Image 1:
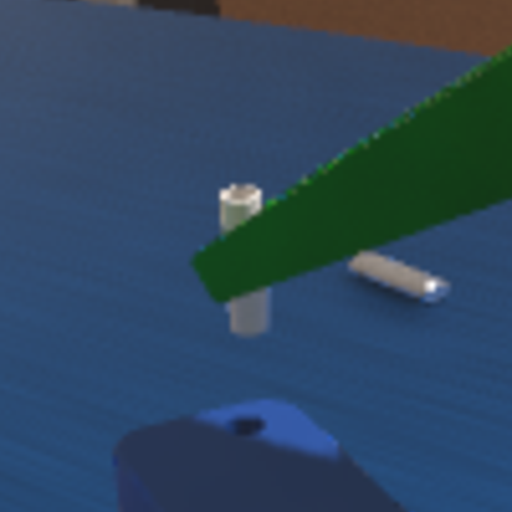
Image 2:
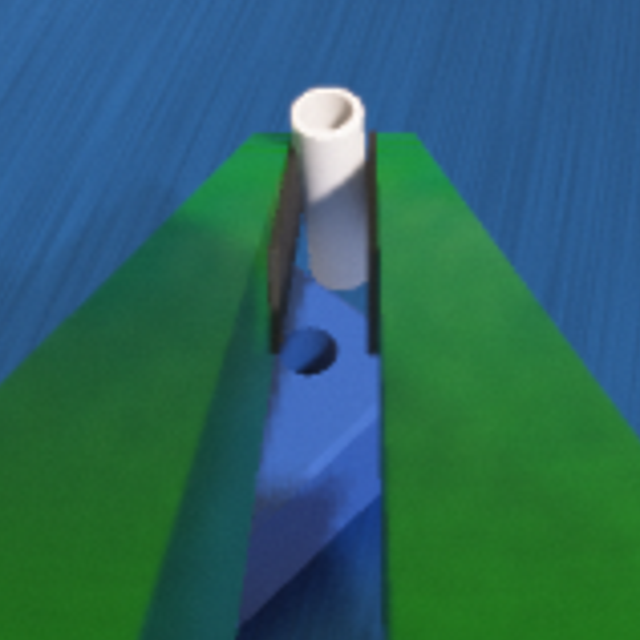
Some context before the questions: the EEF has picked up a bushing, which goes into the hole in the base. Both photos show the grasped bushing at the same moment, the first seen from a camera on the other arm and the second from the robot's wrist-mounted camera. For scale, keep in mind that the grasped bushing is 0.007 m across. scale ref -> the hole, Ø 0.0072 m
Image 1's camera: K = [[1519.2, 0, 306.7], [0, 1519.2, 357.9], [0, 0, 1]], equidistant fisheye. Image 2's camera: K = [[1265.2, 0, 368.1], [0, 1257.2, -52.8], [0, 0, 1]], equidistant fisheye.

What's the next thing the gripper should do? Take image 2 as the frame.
Tilt the bushing's top 2.7° right, pivoting on its leading end. Shift the bushing 4 mm left. Then push it straight in.
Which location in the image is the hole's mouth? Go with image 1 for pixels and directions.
(245, 425)
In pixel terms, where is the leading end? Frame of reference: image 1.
(250, 326)
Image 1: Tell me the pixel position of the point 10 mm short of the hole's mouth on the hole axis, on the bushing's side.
(242, 374)
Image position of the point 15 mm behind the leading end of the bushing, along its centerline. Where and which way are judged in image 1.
(244, 247)
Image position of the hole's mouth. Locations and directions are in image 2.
(308, 350)
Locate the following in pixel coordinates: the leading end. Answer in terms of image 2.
(341, 265)
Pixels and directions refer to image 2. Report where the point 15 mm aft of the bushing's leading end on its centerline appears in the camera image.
(332, 177)
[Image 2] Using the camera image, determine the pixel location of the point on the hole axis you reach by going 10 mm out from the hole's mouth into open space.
(305, 304)
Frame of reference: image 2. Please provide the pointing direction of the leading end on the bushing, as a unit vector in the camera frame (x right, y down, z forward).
[0.05, 0.79, 0.62]
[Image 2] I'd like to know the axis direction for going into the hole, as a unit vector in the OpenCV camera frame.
[0.00, 0.78, 0.62]
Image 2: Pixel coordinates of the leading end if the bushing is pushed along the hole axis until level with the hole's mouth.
(344, 349)
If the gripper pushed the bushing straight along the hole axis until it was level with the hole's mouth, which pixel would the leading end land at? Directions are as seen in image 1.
(254, 414)
